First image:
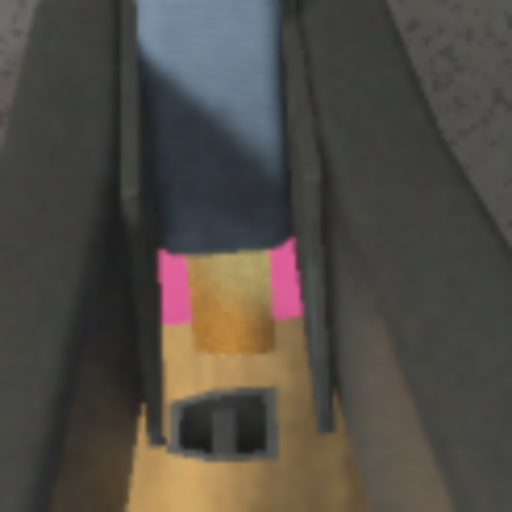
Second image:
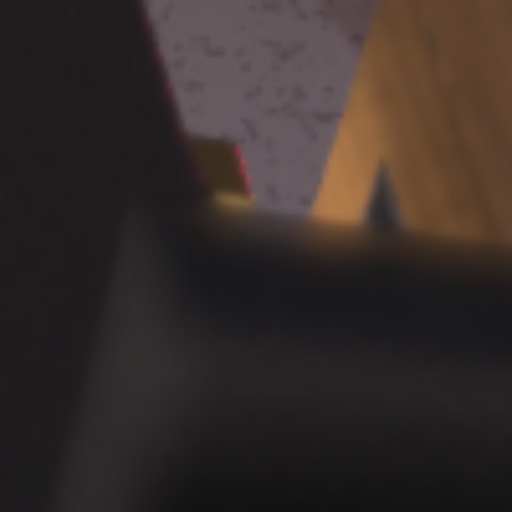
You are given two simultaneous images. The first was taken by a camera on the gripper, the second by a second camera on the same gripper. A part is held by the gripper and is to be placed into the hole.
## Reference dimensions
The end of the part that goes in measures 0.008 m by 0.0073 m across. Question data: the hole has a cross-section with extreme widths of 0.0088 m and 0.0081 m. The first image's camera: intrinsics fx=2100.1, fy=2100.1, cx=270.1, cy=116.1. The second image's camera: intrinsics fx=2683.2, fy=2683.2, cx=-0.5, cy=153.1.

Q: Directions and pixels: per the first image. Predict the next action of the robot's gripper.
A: Turn the part 2.2 degrees clockwise, as seen from its back end. Shift the part 1.6 mm to the left. Then push it straight in.
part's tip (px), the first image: (233, 330)
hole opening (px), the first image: (222, 425)
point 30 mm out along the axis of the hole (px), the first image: (200, 149)
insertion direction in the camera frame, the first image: [0.05, 0.87, 0.50]
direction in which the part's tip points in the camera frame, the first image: [0.05, 0.87, 0.50]
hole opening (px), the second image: (375, 258)
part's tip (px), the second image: (234, 216)
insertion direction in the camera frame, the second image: [0.98, 0.14, 0.15]
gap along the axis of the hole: 10.5 mm
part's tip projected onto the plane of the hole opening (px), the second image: (381, 237)
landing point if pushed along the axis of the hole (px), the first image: (240, 422)
